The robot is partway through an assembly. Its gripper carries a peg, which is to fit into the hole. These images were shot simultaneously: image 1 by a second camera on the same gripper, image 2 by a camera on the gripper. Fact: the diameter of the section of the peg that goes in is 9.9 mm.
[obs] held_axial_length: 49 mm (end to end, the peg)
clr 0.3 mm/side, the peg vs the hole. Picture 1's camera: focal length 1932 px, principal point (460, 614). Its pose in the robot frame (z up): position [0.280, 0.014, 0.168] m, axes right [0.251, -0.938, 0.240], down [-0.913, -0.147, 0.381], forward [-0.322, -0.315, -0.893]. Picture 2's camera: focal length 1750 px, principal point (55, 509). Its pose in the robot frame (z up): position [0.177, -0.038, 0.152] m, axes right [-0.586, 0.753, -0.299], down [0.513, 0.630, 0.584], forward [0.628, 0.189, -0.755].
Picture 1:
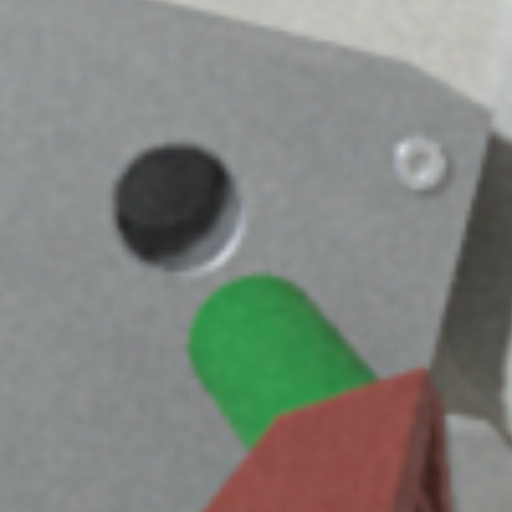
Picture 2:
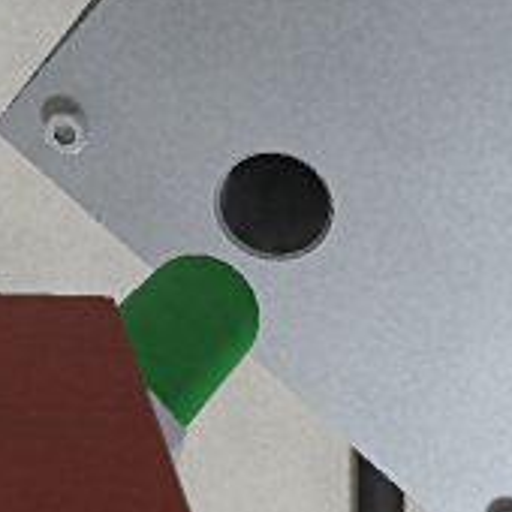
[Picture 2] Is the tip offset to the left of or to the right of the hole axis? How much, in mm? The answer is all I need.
1.9 mm left
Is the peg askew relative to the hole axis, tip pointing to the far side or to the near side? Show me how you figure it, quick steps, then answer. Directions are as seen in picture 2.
If it were straight, the peg would be seen about 33° from end-on
It's seen about 25° from end-on
Its back end leans 33 - 25 = 8° to the near side, so its tip points to the far side
=> far side
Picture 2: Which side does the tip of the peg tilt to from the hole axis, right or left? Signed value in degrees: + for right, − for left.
8
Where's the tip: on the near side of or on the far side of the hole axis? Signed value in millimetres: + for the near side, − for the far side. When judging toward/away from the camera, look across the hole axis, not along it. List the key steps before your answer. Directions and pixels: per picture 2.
Picture 2: tip at (199, 313), hole at (272, 206)
Picture 1: tip at (255, 340), hole at (178, 210)
Let g be the gap along the axis, d the offset away from picture 2's camera, and s the offset to the right in picture 2
s ≈ -1.9 mm
In picture 2 it looks 9.9 mm out along the axis: 0.49 g + 0.87 d + 0.01 s = 9.9
In picture 1 it looks 10.4 mm out along the axis: 0.22 g - 0.91 d - 0.36 s = 10.4
Solving: g = 27.4 mm, d = -4.0 mm
=> 4.0
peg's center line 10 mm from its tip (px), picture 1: (298, 396)
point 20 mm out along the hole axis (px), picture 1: (208, 262)
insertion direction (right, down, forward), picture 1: [-0.24, -0.38, 0.89]
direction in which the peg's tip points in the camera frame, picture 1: [-0.37, -0.49, 0.79]
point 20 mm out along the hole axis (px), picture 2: (224, 313)
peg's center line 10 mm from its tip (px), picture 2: (160, 355)
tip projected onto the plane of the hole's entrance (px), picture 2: (271, 162)
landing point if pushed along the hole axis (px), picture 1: (207, 256)
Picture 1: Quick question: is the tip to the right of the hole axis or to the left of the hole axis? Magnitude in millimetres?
2.2 mm right
